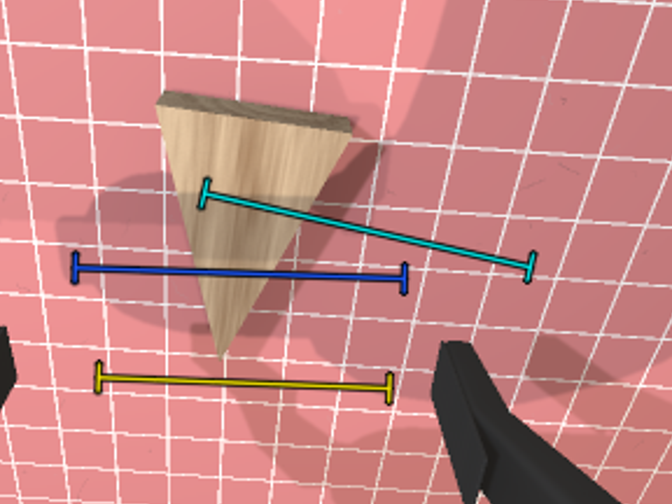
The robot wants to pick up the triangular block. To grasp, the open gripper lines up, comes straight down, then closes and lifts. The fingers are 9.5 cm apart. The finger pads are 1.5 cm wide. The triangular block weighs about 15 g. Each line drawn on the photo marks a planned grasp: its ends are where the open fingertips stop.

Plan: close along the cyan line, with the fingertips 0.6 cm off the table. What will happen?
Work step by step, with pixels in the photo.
Open fingertips: (204, 193) and (530, 267)
Way in: a finger hits the triangular block at (196, 227).
Answer: A finger hits the triangular block on the way in.
